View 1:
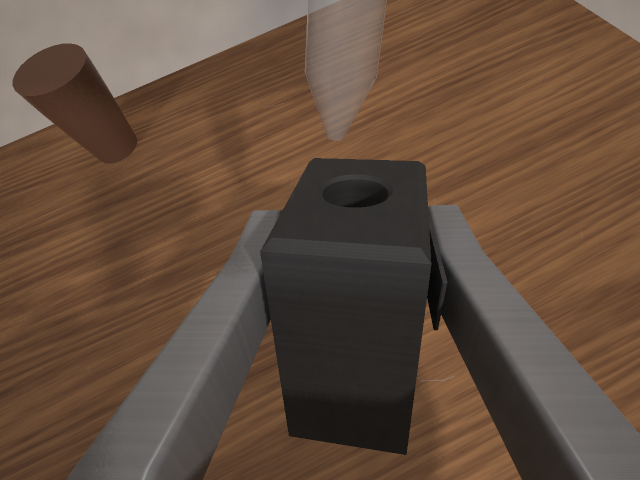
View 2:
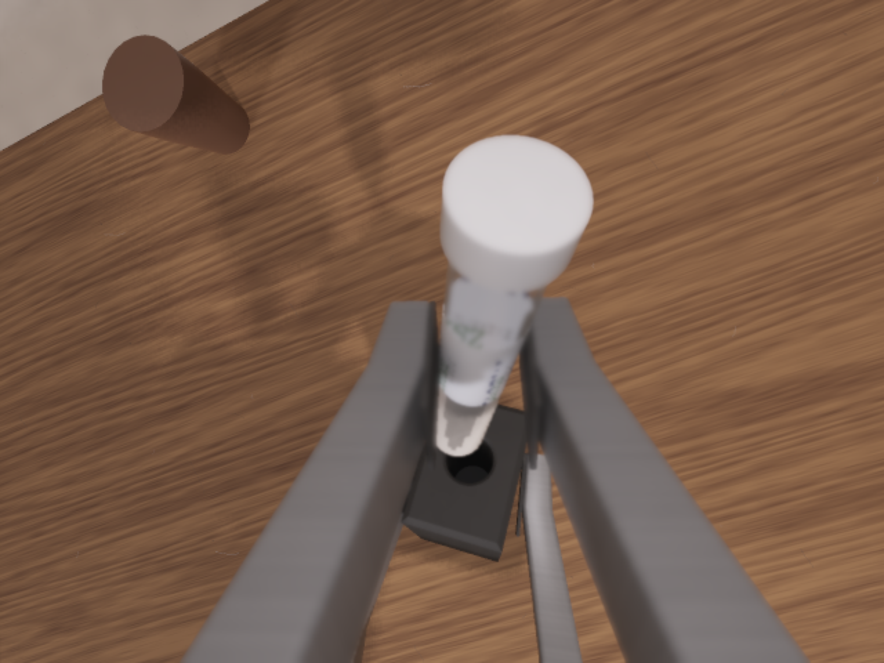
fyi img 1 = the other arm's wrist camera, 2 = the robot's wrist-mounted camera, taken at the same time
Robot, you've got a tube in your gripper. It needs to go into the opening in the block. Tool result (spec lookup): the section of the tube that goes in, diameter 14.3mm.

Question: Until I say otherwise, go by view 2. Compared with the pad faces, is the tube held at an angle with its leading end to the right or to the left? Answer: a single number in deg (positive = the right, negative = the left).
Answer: -7
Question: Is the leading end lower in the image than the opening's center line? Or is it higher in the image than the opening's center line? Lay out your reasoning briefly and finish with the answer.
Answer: Leading end at (454, 441), opening at (469, 458)
Gap along the axis ≈ 11.5 mm
Pushed straight in, it lands at (456, 450)
Its miss has a component of 7.6 px toward the top of the picture
Scale that way ≈ 3.24 px/mm
Offset = 7.6 / 3.24 = 2.3 mm
=> higher
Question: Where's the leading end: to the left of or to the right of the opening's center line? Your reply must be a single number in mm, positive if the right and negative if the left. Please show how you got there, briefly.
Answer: Leading end at (454, 441), opening at (469, 458)
Gap along the axis ≈ 11.5 mm
Pushed straight in, it lands at (456, 450)
Its miss has a component of 12.9 px to the left
Scale that way ≈ 3.24 px/mm
Offset = 12.9 / 3.24 = 4.0 mm
=> -4.0
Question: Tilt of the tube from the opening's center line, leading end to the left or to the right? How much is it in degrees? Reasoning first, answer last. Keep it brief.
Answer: Leading end at (454, 441)
50 mm back along its center line: (470, 380)
If it were straight, that would be at (442, 384)
The difference has a component of 27.6 px to the right
At about 4.75 px/mm, that's 27.6 / 4.75 = 5.8 mm
Its rear end leans asin(5.8 / 50) = 7° that way, so its leading end points to the left
=> left, 7°
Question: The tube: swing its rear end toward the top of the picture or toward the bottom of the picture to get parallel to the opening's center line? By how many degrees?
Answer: down, 1°
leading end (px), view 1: (335, 137)
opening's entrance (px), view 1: (355, 189)
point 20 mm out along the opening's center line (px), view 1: (355, 98)
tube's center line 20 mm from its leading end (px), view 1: (344, 33)
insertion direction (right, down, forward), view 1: [0.05, 0.84, 0.55]
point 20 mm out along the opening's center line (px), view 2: (467, 442)
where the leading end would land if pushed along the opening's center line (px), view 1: (336, 186)
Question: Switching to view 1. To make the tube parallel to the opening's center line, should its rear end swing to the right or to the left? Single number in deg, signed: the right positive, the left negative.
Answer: -6
